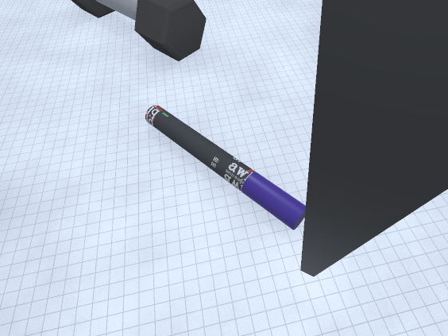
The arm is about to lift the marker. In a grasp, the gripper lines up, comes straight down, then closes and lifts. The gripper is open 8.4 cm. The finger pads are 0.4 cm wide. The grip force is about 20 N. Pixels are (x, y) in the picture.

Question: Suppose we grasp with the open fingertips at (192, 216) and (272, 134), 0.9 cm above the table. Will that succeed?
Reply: Yes.
